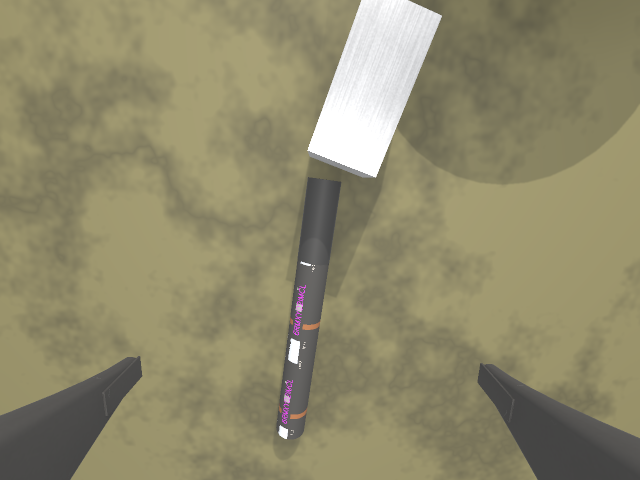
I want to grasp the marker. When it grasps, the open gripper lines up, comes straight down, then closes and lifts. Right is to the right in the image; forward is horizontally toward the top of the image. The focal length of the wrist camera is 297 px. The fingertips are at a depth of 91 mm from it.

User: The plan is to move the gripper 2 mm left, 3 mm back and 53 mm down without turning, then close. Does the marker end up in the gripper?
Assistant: No.
